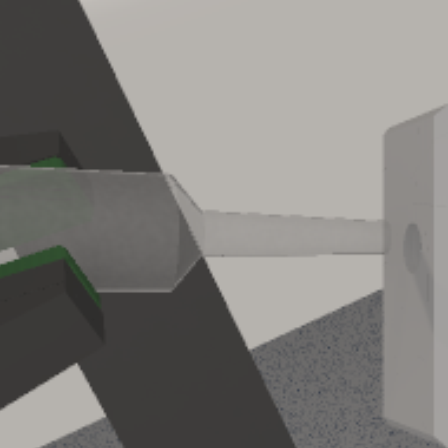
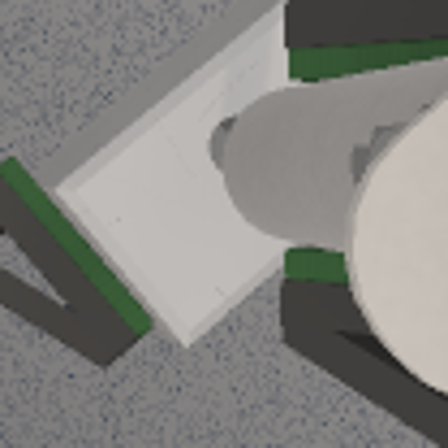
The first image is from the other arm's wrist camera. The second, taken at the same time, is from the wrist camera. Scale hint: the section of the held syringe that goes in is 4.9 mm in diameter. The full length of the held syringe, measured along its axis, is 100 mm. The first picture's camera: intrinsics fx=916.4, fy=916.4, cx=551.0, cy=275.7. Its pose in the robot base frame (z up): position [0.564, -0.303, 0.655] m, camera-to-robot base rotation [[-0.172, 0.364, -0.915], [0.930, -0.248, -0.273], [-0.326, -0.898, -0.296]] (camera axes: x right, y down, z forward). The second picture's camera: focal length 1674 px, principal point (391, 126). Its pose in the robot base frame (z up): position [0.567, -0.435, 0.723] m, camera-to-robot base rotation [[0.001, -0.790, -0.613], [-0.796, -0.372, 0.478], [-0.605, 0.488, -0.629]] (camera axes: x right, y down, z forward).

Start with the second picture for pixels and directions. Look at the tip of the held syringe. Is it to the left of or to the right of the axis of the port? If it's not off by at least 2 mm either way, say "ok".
ok

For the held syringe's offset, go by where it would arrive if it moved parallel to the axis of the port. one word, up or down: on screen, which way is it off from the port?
down

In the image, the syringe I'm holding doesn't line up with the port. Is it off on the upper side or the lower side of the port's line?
lower

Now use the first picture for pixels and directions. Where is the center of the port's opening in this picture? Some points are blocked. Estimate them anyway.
(412, 248)

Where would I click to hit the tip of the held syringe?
(385, 237)

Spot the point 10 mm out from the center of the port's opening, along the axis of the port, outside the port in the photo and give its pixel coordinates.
(328, 246)

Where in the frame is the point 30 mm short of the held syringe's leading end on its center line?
(101, 231)

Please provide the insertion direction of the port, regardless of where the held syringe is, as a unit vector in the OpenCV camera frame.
[0.87, 0.00, 0.50]

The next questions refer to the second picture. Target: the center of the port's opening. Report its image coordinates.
(239, 146)

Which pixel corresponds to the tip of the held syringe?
(242, 163)

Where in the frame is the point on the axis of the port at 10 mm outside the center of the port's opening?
(260, 145)

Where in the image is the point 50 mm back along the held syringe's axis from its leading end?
(386, 165)

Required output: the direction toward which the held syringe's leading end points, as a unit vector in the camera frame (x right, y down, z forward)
[-0.27, 0.02, 0.96]

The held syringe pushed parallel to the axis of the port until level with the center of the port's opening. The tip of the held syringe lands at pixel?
(236, 163)

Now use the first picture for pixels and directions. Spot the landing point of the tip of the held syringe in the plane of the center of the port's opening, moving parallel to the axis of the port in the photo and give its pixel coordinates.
(408, 238)
